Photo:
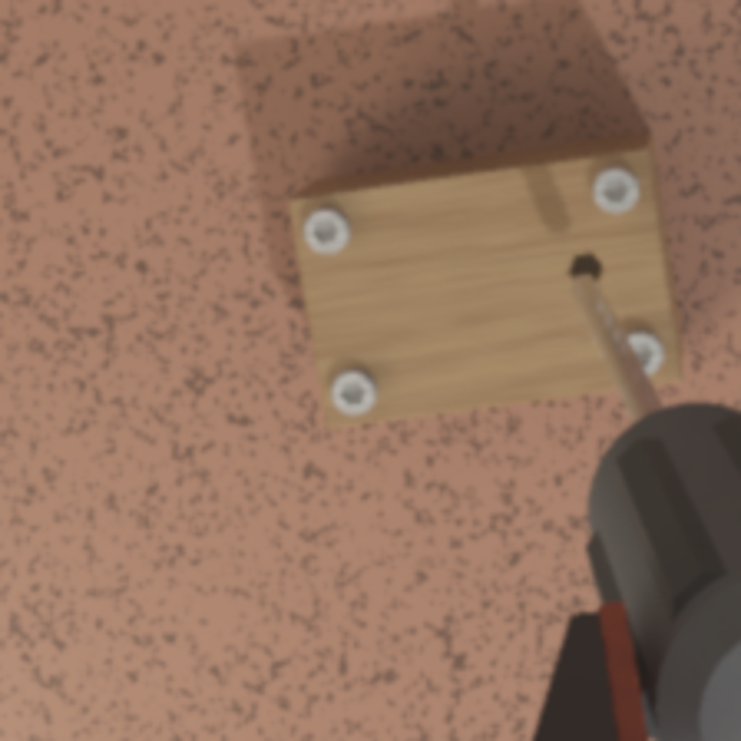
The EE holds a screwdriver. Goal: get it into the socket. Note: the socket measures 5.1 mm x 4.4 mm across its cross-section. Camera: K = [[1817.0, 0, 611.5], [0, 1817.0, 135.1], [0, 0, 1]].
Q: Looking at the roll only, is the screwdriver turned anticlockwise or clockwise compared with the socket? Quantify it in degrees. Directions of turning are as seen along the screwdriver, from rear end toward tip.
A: Can't tell exactly from this view: probably between 11 degrees clockwise and 18 degrees anticlockwise. A closer look or another angle would help.
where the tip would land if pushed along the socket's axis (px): (587, 276)
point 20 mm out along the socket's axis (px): (576, 296)

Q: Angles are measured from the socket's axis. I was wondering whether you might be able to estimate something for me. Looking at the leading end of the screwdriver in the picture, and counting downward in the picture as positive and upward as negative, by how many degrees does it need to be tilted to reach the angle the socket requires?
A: +4°

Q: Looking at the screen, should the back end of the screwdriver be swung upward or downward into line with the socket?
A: upward
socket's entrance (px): (586, 268)
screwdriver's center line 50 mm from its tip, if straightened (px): (556, 371)

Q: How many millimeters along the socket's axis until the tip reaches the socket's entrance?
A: Can't tell exactly from nearly end-on: probably 0 to 13 mm. A side view would help.

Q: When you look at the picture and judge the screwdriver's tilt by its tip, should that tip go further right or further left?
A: The tip should go further right.

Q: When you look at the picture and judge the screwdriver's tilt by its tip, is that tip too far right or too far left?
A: The tip is too far left.

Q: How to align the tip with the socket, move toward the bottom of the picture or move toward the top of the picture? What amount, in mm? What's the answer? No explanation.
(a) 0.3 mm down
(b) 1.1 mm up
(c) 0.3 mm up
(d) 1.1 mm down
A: b

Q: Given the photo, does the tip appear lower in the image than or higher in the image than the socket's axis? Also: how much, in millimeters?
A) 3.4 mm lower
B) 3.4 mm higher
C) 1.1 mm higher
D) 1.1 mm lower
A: D
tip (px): (584, 286)
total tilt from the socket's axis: 12 degrees
